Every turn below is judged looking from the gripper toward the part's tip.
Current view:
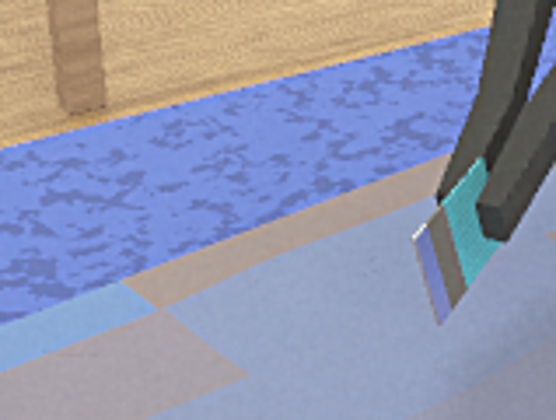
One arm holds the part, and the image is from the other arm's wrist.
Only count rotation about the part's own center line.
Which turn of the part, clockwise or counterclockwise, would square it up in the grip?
Counterclockwise

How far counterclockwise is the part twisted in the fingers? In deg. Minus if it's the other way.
-14
